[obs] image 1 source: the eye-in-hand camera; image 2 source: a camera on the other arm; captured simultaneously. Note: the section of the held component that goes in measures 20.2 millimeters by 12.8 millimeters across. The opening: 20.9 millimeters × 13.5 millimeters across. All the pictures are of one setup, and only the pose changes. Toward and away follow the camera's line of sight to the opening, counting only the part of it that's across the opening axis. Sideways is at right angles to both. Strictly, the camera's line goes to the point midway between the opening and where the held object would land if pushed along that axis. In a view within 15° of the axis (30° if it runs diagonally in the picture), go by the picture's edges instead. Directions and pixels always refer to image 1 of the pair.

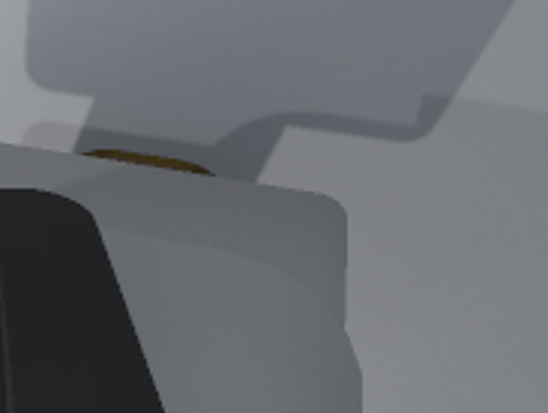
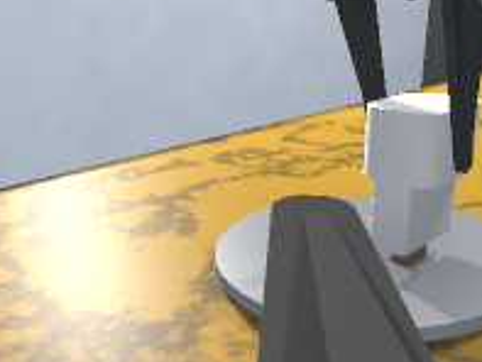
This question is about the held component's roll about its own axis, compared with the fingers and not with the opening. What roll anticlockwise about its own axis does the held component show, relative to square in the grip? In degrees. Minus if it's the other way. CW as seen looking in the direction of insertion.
0

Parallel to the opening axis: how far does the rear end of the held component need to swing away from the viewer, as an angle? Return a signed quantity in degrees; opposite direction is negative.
0
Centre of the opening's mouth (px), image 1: (141, 208)

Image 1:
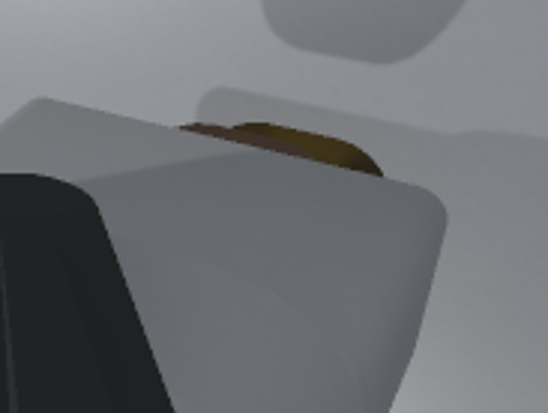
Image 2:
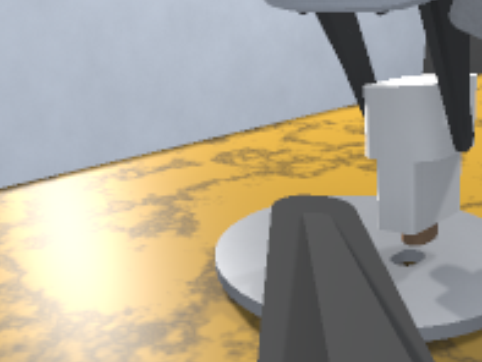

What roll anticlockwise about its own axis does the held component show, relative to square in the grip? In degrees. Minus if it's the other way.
0

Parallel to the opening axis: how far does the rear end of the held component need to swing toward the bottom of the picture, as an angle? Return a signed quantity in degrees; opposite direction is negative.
-6
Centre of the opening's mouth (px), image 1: (292, 185)

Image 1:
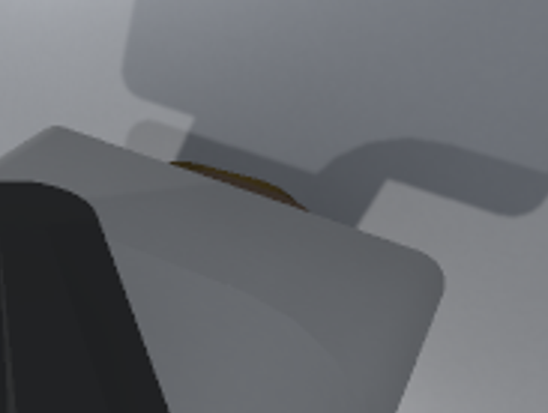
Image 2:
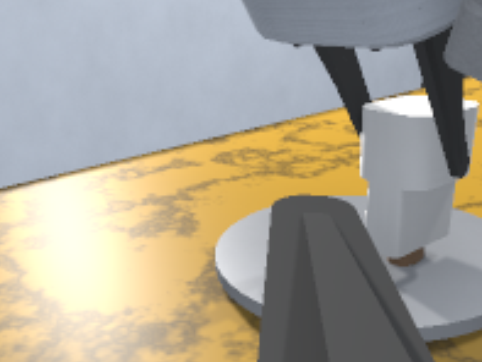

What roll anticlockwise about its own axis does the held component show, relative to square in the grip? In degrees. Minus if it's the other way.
-5

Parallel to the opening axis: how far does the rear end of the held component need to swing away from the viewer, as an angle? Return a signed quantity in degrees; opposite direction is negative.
0
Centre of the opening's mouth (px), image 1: (218, 226)

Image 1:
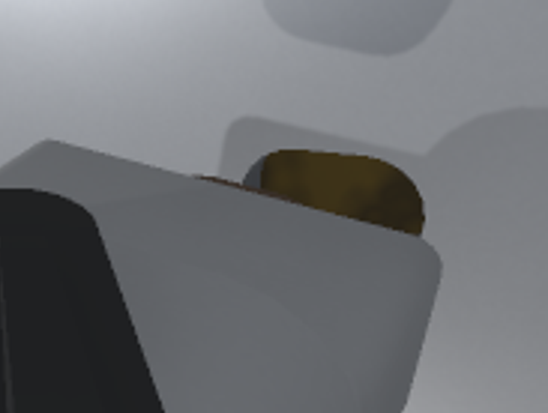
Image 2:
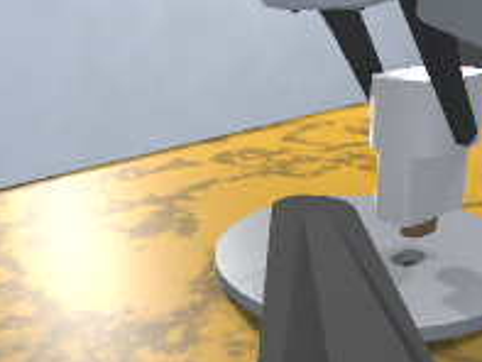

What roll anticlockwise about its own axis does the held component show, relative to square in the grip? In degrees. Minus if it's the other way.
0

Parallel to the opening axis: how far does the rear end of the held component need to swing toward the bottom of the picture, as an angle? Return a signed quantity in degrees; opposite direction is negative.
-1
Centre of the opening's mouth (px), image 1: (328, 207)

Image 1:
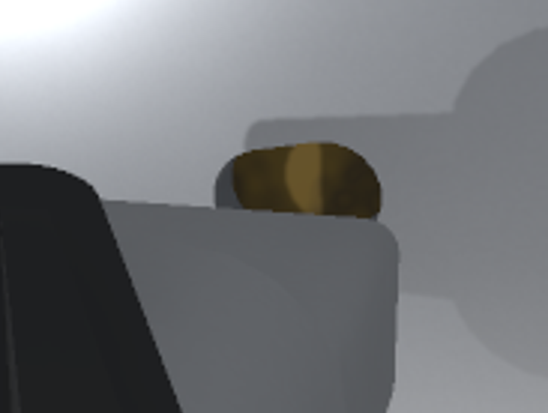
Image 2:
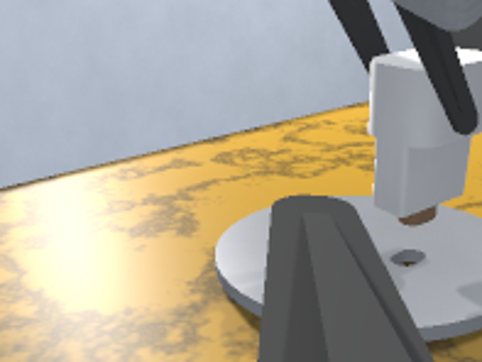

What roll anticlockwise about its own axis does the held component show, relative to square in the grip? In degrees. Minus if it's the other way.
10

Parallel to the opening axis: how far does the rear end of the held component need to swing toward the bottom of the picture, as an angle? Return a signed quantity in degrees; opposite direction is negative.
3
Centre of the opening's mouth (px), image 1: (294, 197)

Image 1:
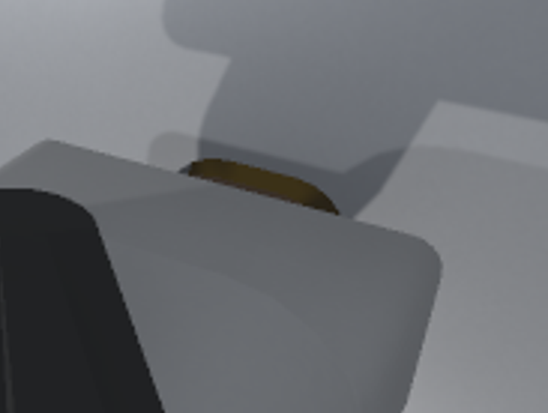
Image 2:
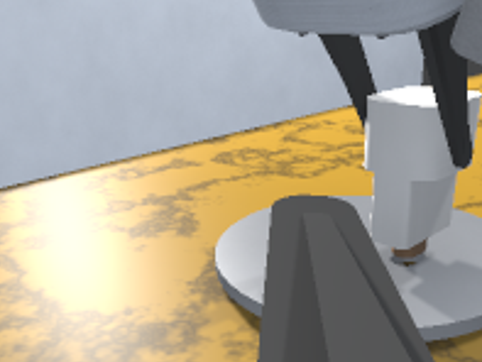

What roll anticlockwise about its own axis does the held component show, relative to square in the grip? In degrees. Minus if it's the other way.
0

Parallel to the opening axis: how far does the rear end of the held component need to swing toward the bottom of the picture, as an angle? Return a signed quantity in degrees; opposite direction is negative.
0
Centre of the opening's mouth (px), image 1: (250, 222)
